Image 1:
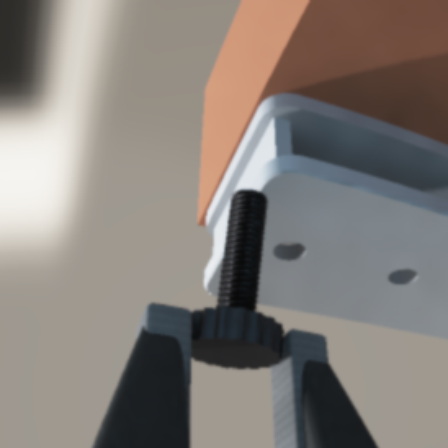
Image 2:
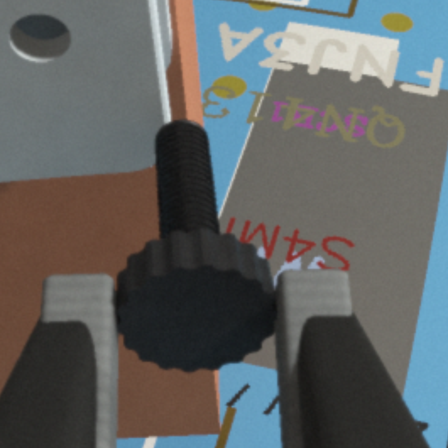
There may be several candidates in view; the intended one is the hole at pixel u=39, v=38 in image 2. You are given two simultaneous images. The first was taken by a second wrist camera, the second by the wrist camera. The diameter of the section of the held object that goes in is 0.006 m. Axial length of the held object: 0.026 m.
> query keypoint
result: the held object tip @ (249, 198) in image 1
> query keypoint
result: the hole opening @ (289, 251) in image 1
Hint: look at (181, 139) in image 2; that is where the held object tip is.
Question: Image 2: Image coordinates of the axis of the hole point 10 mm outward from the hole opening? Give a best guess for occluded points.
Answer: (28, 106)
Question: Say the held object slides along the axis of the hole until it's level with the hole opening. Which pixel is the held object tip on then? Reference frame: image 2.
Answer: (181, 128)
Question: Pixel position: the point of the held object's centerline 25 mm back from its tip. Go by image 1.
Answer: (232, 345)
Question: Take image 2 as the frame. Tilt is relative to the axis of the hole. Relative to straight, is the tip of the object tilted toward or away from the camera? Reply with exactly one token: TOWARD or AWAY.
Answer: AWAY
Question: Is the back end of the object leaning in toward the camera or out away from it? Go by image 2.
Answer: toward
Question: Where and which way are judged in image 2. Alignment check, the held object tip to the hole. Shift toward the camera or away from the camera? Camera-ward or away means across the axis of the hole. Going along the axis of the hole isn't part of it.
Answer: toward
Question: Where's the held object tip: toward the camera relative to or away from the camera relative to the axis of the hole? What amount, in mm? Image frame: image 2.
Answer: away, 11.7 mm
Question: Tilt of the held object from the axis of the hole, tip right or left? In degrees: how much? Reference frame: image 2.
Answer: left, 2°
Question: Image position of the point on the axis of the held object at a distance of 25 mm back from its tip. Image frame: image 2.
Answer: (196, 310)
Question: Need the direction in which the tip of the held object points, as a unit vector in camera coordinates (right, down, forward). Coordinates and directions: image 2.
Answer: [-0.08, -0.80, 0.60]
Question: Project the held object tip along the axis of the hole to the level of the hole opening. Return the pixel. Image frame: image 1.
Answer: (249, 190)
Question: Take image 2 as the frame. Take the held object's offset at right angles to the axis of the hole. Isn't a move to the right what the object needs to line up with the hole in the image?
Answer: No
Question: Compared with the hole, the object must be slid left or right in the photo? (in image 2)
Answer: Left
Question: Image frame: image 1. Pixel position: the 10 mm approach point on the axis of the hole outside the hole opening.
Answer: (291, 297)
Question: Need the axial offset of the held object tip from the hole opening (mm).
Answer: 1.7 mm
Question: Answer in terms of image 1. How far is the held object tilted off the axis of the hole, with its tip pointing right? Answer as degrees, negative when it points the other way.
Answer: +6
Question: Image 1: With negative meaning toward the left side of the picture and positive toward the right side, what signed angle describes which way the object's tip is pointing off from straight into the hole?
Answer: +6°
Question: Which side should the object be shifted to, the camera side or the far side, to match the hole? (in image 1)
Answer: The far side, 18.2 mm.
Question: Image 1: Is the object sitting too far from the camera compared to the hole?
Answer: No
